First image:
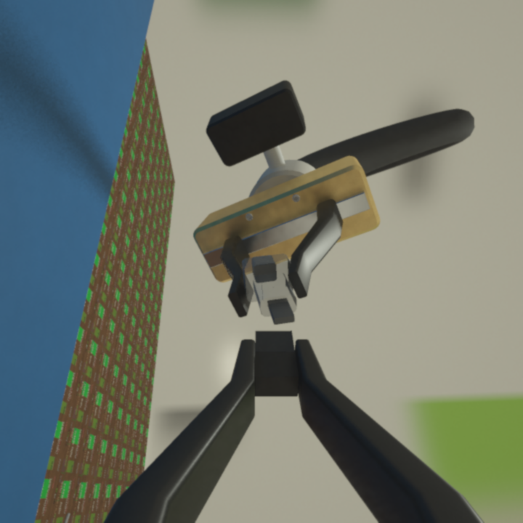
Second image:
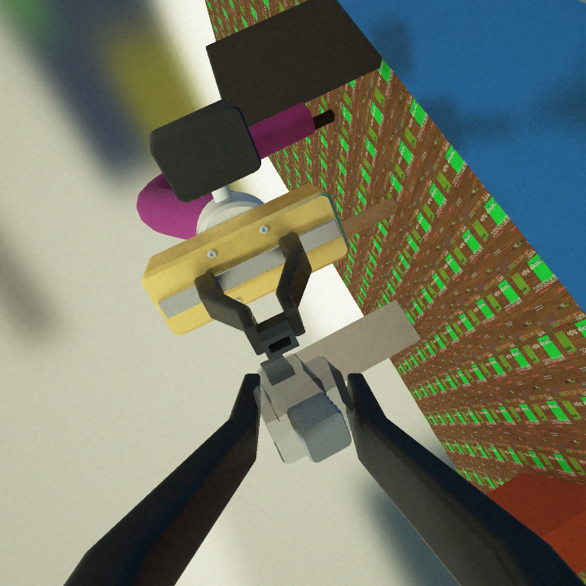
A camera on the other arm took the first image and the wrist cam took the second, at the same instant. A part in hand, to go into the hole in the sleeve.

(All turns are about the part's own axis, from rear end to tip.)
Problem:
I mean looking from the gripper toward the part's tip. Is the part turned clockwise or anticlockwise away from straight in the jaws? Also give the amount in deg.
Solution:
anticlockwise, 22°
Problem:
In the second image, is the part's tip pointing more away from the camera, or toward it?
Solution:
away
